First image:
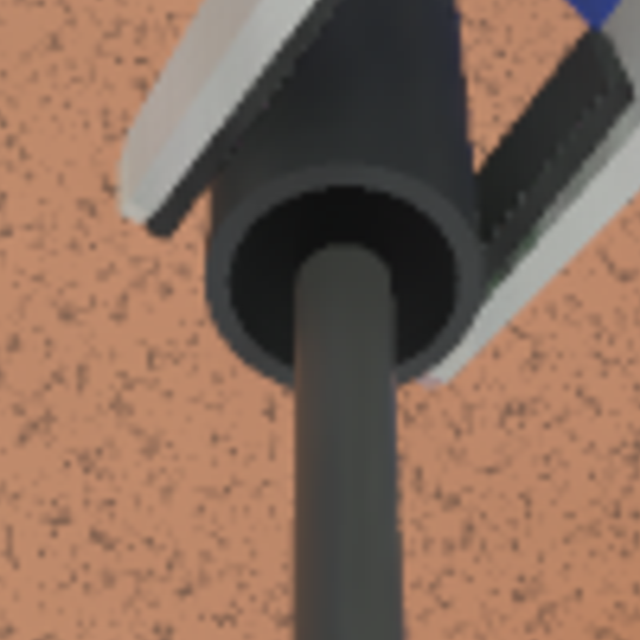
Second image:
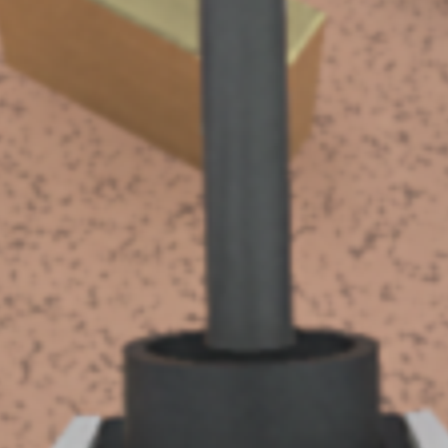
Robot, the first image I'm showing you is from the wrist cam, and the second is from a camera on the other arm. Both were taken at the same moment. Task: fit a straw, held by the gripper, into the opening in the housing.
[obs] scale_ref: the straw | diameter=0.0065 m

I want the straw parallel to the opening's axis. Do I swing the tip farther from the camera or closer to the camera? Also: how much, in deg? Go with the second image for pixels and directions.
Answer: 0°

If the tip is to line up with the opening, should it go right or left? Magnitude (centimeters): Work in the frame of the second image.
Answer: 0.00 cm

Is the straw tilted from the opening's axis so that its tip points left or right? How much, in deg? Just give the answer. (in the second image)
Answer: 0°
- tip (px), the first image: (343, 285)
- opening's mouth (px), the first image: (343, 284)
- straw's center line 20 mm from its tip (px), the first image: (346, 464)
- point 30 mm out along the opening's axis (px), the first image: (347, 567)
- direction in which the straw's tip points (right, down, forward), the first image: [0.04, -0.61, 0.79]
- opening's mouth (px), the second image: (250, 344)
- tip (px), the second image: (250, 342)
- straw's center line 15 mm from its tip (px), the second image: (245, 142)
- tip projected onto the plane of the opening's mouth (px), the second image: (250, 344)
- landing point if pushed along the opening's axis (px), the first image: (343, 284)
